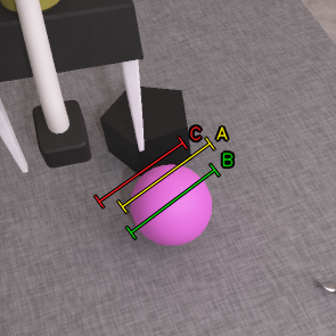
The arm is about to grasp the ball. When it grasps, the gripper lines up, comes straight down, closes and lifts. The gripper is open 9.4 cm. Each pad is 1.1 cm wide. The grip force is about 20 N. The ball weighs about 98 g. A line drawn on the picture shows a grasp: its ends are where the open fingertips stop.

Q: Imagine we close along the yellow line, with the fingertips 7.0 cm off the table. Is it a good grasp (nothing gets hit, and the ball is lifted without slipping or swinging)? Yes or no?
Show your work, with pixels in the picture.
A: Open fingertips: [122, 206] and [210, 143]
Way in: clear.
Between the pads: nothing. They close 0.2 cm short of it.
Answer: No
